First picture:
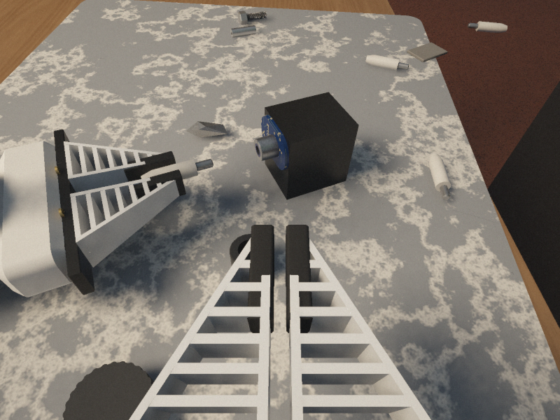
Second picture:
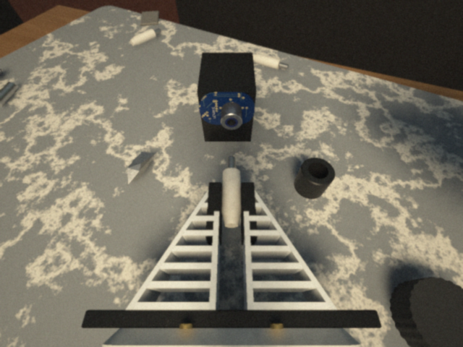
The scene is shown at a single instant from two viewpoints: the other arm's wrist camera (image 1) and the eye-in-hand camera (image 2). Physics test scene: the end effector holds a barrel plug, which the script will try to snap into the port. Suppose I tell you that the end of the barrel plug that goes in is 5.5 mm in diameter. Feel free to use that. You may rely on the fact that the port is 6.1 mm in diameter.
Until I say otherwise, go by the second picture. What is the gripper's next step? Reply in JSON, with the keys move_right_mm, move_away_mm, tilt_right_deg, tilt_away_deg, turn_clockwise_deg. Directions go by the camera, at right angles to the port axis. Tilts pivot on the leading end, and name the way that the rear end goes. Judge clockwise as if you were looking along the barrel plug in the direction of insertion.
{"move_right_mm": 0.0, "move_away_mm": 0.0, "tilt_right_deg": 0, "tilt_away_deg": 0, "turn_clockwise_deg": 0}
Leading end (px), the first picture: (212, 162)
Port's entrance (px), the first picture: (257, 150)
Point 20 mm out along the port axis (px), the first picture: (228, 158)
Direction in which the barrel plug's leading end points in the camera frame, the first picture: [0.91, -0.30, 0.28]
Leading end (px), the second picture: (231, 157)
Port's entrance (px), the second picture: (231, 122)
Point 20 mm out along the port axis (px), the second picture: (231, 144)
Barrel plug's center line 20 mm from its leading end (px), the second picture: (231, 185)
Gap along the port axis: 30.7 mm
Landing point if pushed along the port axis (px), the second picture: (231, 122)
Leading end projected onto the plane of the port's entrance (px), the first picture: (257, 150)
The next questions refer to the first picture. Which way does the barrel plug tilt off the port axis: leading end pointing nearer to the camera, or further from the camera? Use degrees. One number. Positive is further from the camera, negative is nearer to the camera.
0
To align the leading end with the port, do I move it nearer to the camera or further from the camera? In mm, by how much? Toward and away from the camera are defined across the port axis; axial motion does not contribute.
0.0 mm
